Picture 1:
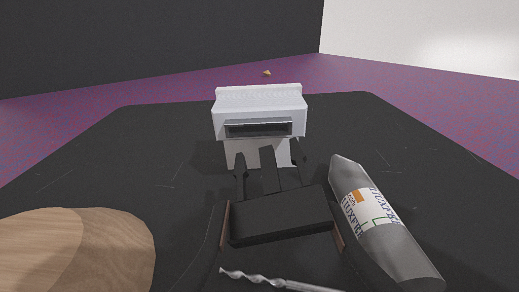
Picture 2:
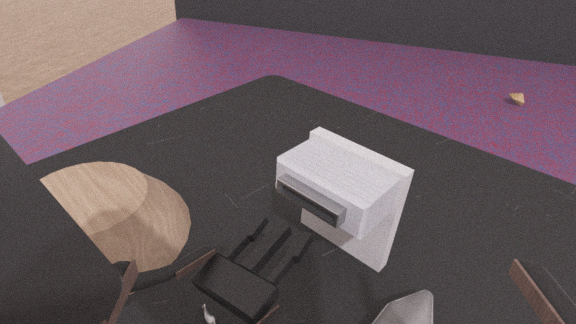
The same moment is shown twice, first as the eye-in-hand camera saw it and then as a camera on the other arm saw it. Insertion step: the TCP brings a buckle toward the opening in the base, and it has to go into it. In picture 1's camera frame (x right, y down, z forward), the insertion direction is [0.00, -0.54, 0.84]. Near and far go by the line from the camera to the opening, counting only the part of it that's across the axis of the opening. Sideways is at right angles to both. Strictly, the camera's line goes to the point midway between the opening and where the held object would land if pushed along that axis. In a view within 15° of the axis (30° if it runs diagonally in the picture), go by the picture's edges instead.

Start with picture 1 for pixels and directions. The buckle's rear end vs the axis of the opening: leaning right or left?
right

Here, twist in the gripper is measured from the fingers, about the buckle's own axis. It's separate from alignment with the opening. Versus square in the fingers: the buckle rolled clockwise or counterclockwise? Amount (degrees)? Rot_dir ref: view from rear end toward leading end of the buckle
counterclockwise, 17°

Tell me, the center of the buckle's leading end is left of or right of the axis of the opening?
right

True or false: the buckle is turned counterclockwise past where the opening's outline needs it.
True

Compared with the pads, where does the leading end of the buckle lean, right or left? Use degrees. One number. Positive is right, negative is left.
-5

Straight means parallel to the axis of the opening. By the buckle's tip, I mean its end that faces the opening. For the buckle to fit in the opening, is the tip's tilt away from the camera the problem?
No

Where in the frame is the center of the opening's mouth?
(258, 130)

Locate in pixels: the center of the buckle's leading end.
(266, 148)

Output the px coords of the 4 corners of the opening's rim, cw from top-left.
(227, 127), (289, 124), (289, 133), (228, 135)

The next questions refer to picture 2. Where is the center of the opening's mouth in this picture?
(305, 202)

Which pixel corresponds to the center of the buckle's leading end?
(286, 226)

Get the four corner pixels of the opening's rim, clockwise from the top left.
(279, 182), (335, 216), (333, 225), (278, 191)

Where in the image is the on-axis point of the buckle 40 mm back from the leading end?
(225, 295)

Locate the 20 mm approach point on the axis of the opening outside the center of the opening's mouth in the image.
(277, 222)

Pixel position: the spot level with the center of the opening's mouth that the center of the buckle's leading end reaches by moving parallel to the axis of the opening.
(310, 208)

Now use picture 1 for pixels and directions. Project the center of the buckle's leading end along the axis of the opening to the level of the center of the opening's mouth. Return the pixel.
(265, 131)

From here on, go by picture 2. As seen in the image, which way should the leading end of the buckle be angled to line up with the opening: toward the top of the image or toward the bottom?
bottom

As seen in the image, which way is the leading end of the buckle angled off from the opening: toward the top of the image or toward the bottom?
top
